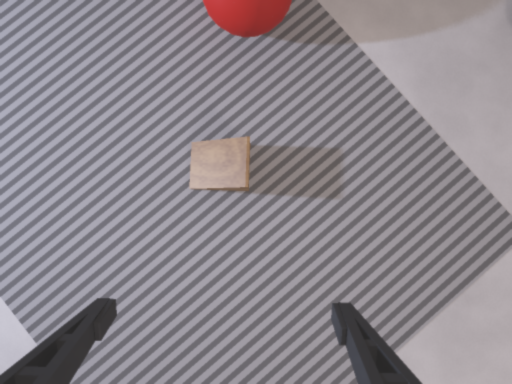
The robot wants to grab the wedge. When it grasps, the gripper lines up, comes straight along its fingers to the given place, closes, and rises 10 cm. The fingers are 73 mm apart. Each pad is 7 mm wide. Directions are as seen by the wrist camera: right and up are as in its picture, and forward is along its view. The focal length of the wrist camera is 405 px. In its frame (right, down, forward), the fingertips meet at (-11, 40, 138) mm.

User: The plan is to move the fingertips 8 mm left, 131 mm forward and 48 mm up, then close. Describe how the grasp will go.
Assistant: The fingers miss it, and close on air.

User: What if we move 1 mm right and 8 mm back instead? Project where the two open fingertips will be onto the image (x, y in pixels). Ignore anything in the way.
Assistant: (111, 313) and (338, 317)

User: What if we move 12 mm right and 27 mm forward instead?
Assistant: (168, 288) and (347, 291)
